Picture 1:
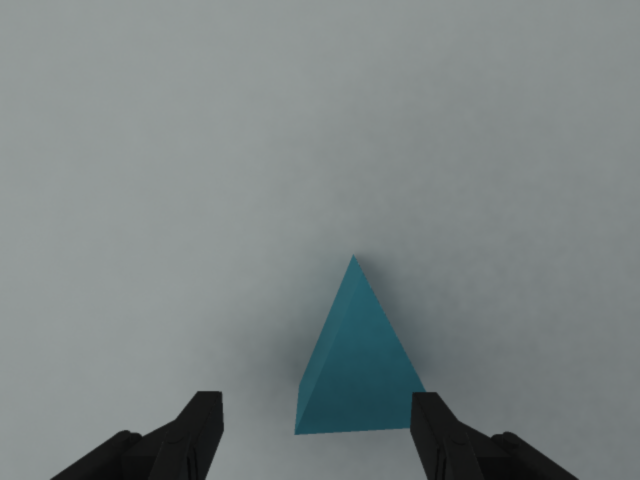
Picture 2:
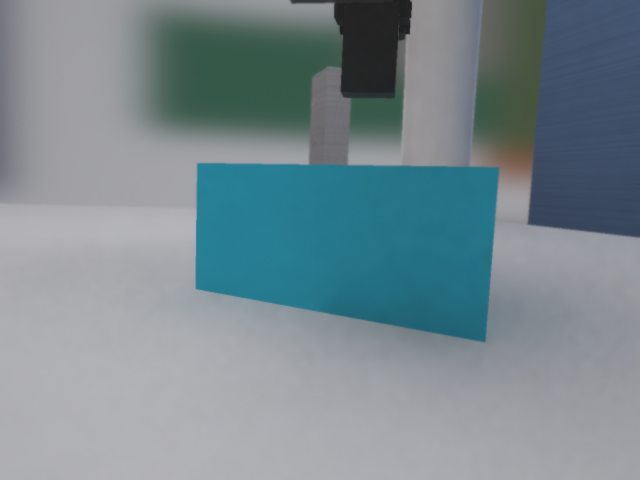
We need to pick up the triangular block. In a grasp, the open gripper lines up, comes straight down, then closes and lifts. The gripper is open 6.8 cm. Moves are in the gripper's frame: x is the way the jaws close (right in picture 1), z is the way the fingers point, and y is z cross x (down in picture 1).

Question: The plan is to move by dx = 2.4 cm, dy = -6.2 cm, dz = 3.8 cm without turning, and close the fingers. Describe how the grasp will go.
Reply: The fingers miss it, and close on air.
